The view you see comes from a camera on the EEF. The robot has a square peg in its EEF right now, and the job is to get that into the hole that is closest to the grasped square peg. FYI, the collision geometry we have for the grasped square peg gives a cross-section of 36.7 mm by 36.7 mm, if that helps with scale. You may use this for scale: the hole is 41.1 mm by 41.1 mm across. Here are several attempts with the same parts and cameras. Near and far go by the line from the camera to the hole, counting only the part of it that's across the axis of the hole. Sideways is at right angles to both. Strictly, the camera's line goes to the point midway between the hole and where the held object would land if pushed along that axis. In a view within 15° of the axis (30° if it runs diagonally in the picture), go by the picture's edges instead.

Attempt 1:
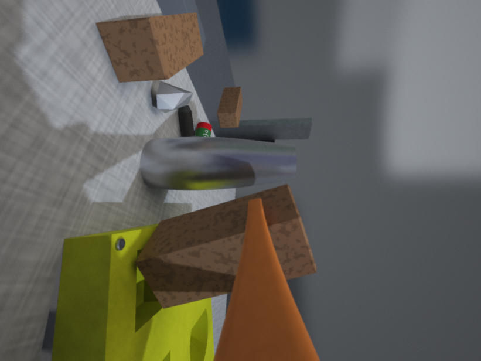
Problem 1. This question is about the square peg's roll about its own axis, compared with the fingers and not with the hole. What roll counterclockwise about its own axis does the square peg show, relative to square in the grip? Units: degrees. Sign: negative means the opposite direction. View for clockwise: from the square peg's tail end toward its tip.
-0.2

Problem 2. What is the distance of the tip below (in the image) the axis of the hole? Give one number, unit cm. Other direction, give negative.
-0.93

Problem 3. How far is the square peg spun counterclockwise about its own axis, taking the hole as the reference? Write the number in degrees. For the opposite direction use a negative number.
+32.7

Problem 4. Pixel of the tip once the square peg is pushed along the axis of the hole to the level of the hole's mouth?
(154, 262)

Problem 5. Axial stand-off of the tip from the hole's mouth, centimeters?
0.39 cm

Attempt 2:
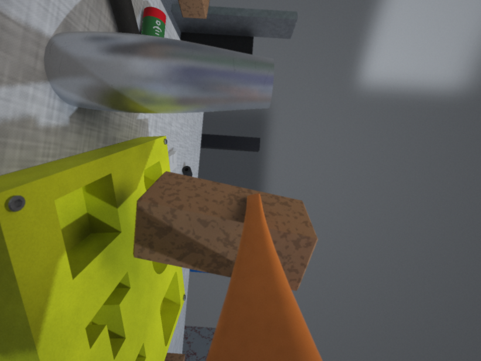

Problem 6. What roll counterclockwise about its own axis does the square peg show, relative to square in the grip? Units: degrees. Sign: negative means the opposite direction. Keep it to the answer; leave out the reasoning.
-0.6

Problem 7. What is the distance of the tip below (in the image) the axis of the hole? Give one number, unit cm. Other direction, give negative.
-0.42

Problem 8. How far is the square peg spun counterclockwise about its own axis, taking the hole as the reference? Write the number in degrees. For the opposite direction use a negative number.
+6.9

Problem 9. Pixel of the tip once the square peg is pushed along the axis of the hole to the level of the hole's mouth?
(108, 211)

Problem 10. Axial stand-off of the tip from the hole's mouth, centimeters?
2.57 cm

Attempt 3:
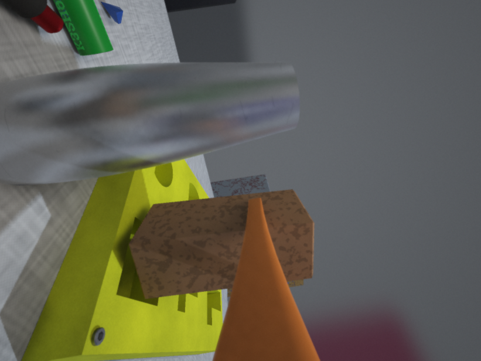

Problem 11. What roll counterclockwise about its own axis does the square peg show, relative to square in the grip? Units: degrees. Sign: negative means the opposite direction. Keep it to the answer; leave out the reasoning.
+0.3

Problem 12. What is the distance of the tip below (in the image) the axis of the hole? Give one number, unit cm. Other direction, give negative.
-0.79

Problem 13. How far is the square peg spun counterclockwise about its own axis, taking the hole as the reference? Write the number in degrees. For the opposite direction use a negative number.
-29.3

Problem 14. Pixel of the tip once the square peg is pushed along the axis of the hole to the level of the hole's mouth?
(138, 249)

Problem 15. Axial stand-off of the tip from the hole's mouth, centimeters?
0.58 cm

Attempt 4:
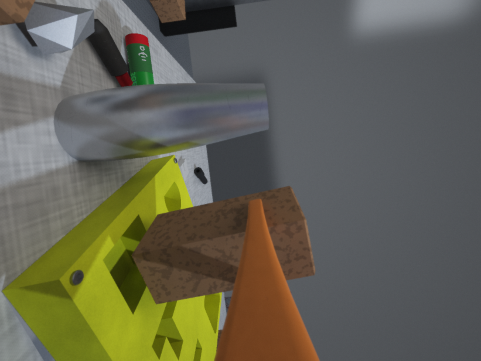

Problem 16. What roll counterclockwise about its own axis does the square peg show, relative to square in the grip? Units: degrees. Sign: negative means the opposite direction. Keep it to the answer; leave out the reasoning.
0.0

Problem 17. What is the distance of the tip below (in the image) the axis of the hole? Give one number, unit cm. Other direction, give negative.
0.00

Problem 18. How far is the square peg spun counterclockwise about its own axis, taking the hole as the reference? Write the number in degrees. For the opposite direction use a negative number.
0.0

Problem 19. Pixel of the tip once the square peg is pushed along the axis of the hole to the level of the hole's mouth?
(136, 259)

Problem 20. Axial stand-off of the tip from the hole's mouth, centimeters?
1.29 cm

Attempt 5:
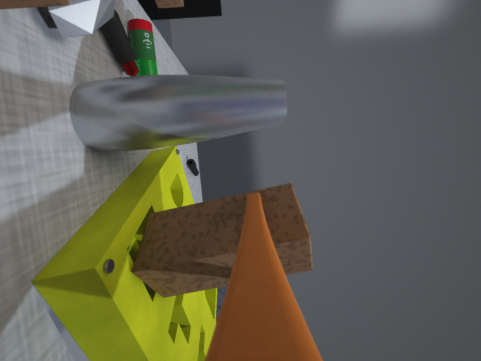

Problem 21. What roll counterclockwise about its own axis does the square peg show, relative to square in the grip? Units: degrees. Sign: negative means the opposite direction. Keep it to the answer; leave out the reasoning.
+19.9

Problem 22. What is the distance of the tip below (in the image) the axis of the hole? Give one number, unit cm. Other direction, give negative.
+0.37

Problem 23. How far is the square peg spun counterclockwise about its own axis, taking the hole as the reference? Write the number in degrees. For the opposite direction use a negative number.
+17.0

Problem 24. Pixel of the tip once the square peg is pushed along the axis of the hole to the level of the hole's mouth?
(151, 255)

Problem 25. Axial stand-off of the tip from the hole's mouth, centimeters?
0.22 cm

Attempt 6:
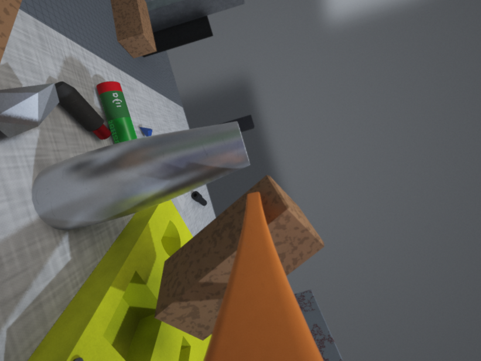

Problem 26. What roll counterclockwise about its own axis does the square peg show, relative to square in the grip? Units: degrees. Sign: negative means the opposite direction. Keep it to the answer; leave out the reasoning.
+6.1

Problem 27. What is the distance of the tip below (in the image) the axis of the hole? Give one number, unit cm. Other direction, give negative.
-0.26

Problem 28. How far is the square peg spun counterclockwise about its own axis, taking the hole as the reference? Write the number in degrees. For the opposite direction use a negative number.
+7.3

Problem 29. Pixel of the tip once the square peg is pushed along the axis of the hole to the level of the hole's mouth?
(143, 313)

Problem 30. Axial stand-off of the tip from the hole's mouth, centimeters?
2.70 cm

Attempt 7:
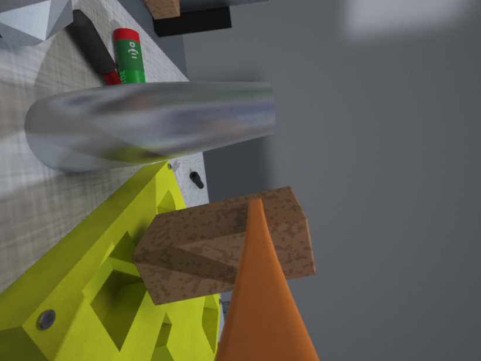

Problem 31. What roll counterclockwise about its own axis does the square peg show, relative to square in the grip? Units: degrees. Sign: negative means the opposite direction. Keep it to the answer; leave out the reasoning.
0.0

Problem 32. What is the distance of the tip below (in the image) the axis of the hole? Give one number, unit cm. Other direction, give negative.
-1.14

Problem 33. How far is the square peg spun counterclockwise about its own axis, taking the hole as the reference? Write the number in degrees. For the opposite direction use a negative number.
0.0

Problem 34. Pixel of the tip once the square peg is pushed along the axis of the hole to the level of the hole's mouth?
(137, 260)

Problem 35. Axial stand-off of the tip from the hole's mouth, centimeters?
1.10 cm

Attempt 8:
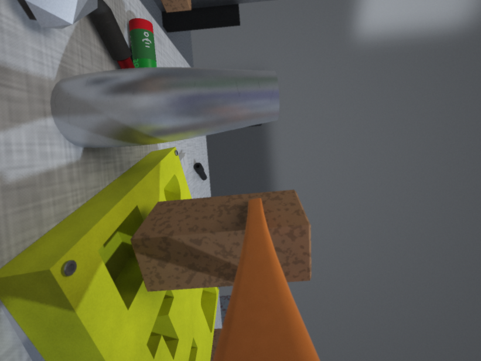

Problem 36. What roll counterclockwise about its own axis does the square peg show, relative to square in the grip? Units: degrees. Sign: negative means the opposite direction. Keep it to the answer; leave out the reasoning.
-0.1

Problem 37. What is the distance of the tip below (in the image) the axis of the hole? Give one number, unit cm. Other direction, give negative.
-0.37

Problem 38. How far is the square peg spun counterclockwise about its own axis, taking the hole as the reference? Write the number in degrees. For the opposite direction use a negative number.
0.0

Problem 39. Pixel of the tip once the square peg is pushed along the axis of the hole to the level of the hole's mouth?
(137, 245)

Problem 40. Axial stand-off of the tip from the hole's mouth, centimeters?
0.91 cm
